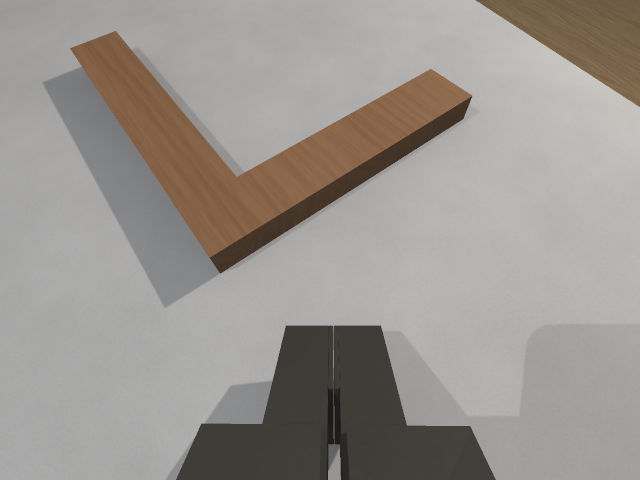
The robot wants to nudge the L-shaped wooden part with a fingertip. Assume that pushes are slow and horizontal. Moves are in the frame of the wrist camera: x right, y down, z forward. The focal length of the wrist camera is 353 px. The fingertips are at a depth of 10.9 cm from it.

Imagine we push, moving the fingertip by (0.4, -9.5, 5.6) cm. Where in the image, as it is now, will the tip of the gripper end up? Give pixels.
(336, 108)

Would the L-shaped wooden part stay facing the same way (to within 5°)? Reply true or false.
false
